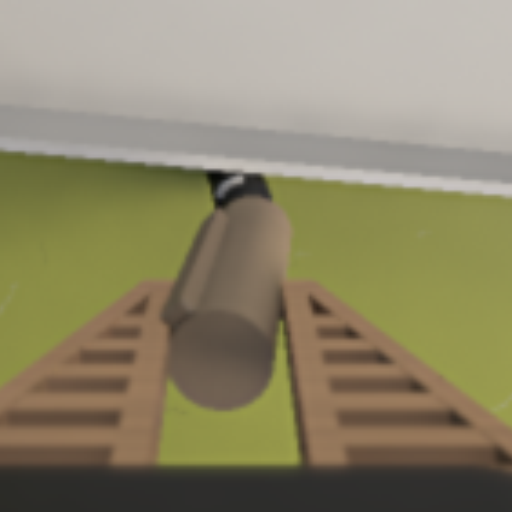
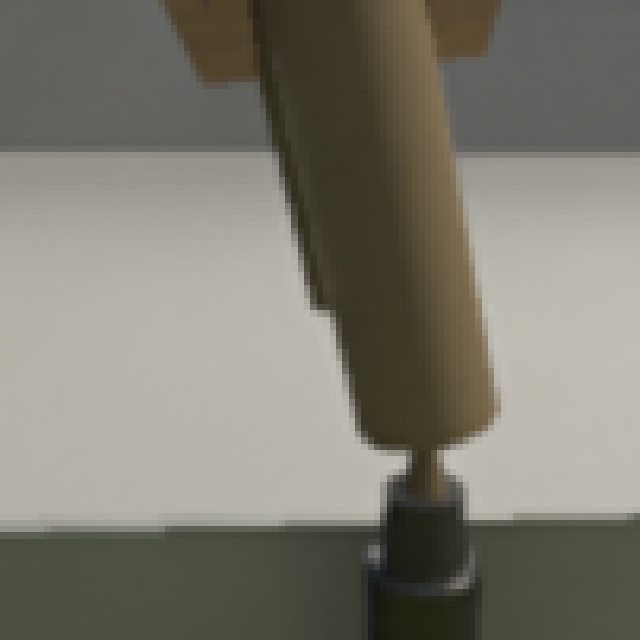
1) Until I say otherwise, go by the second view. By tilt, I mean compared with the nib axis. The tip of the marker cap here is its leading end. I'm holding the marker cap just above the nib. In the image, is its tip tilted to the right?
Yes
